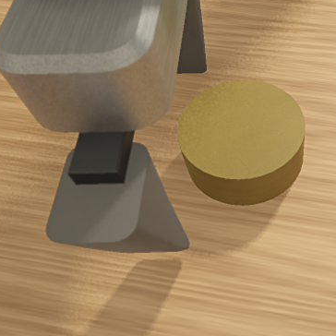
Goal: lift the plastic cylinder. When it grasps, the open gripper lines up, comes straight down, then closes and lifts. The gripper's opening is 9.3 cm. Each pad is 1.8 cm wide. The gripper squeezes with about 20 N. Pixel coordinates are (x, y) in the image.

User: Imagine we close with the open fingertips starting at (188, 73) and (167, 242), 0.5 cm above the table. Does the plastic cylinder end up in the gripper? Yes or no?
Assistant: No
